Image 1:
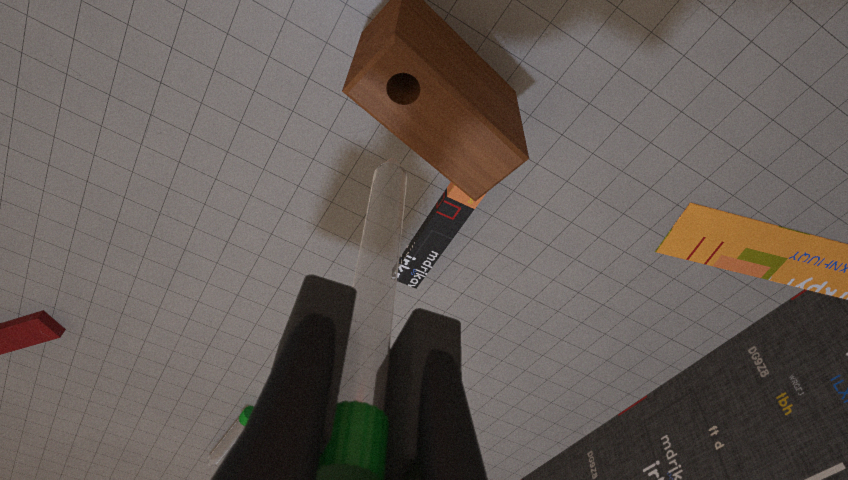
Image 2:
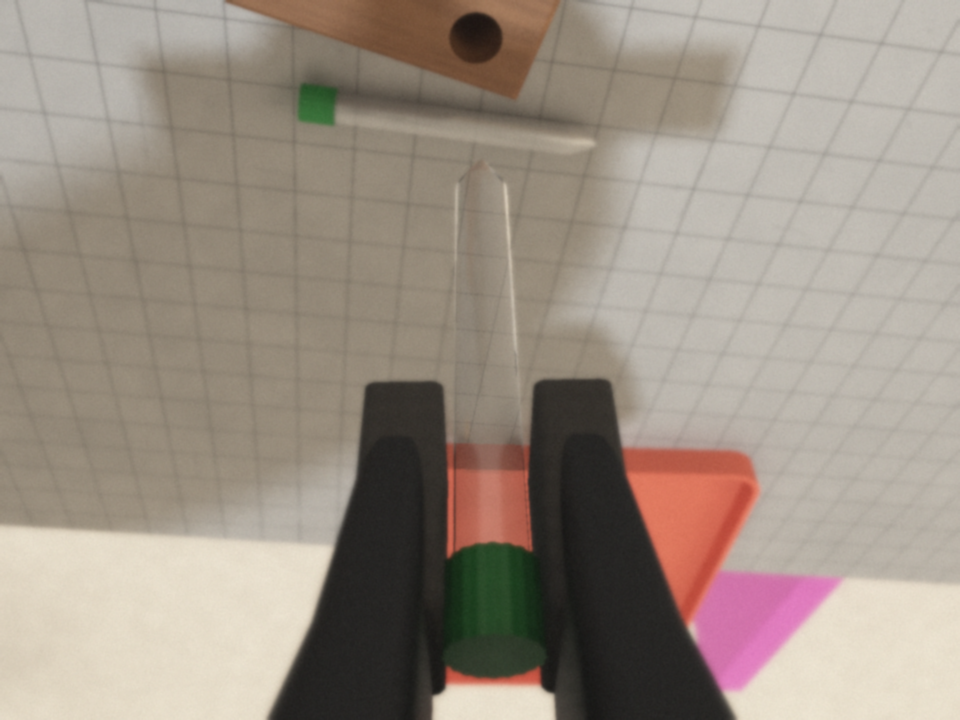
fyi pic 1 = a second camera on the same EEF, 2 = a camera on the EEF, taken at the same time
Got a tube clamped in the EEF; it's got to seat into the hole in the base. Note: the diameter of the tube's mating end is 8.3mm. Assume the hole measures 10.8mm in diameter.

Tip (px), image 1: (392, 161)
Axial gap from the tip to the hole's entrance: 43.9 mm
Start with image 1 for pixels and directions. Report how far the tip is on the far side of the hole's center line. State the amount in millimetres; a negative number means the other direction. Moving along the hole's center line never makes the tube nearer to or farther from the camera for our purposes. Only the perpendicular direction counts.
-0.7
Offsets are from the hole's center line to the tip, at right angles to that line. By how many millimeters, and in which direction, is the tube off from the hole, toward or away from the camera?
0.7 mm toward the camera
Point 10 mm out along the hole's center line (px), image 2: (476, 62)
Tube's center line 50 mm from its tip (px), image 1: (372, 303)
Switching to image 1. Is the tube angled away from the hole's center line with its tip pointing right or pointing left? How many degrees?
0°
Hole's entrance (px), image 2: (475, 38)
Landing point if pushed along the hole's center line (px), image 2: (476, 41)
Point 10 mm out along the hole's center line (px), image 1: (401, 103)
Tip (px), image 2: (480, 165)
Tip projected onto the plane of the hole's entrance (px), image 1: (403, 87)
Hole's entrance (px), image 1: (403, 89)
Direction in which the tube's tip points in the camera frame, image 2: [-0.02, -0.73, 0.69]
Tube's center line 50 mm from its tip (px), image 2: (486, 391)
